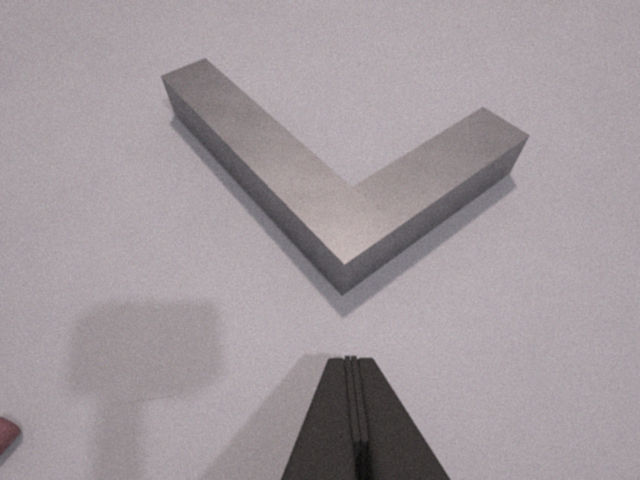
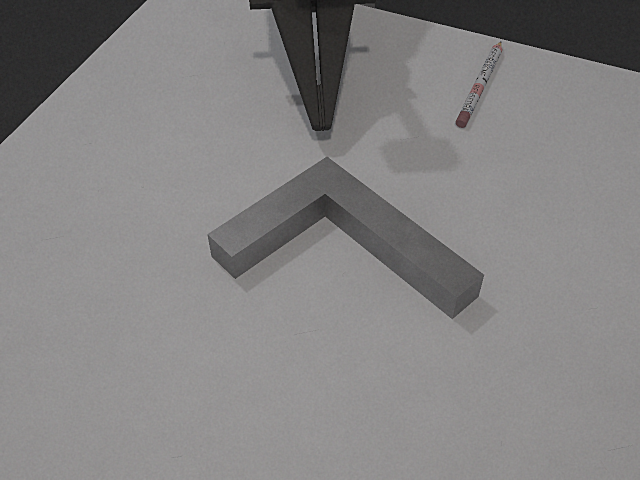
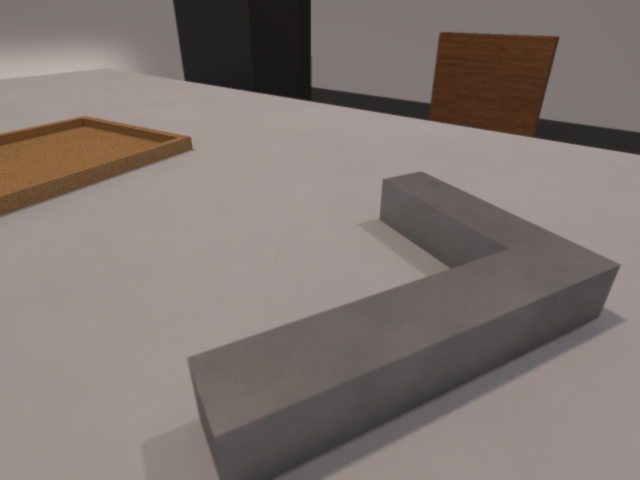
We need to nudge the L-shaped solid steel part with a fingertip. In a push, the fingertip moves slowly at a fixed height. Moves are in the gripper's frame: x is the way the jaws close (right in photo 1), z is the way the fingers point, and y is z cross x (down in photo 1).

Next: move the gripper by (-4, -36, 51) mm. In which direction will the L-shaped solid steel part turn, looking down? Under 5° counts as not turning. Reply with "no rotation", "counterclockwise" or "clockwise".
no rotation
